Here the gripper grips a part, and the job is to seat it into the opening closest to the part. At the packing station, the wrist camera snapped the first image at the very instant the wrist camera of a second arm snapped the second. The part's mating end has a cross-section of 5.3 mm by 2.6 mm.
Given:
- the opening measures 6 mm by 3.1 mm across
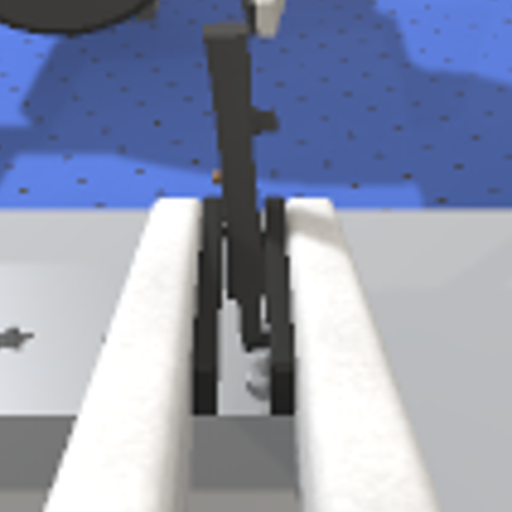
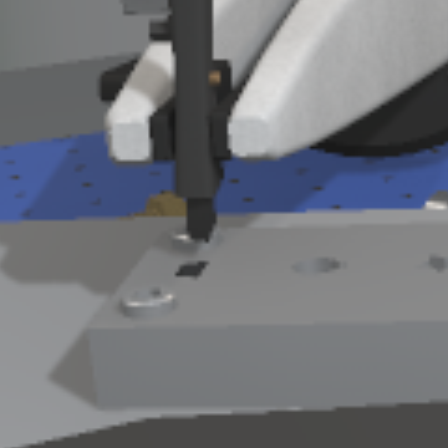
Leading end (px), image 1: [251, 333]
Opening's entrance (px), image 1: [257, 339]
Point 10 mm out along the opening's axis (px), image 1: [257, 262]
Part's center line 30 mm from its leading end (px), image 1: [229, 78]
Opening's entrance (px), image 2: [191, 269]
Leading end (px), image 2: [201, 233]
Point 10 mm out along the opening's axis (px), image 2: [181, 185]
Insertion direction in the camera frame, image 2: [0.07, 0.95, 0.30]
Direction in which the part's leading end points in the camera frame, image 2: [-0.01, 0.92, 0.39]
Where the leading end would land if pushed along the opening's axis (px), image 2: [204, 258]
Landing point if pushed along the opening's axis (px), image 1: [251, 357]
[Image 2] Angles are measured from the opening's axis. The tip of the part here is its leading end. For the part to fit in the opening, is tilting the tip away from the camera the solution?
No
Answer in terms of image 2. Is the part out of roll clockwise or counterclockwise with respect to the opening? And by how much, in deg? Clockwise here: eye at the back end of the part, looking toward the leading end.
Unclear from this view: probably between 29° clockwise and 10° counterclockwise. I'd look again from closer, or from another side.
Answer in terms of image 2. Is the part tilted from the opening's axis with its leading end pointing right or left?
Left
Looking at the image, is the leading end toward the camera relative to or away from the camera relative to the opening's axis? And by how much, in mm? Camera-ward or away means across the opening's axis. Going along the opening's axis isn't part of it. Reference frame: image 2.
Away, 3.5 mm
